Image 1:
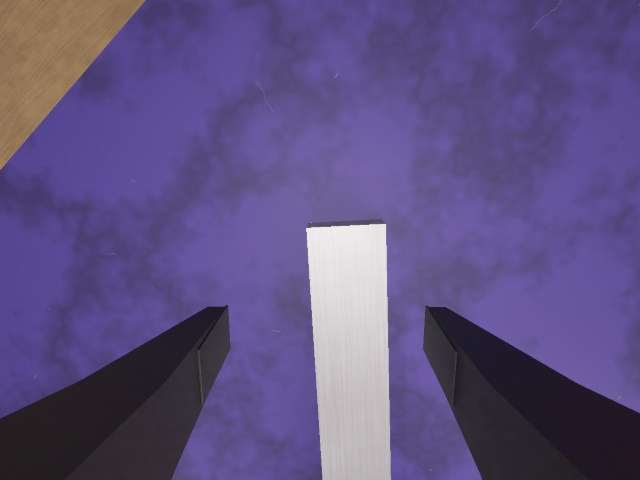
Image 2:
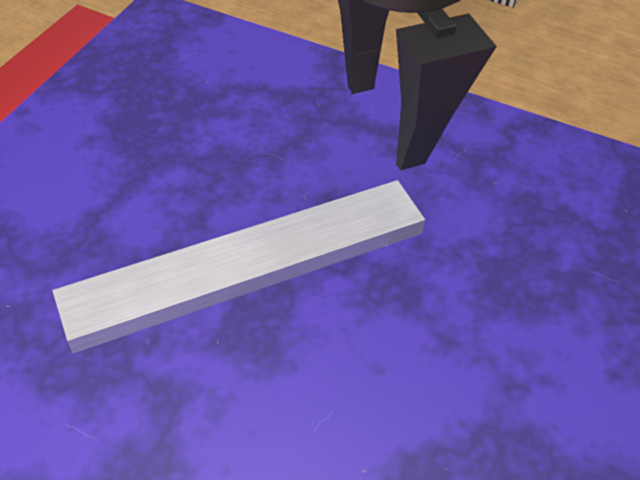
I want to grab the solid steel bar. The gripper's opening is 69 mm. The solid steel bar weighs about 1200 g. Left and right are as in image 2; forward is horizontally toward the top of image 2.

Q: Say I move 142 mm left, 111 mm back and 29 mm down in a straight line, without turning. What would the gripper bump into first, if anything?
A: Nothing
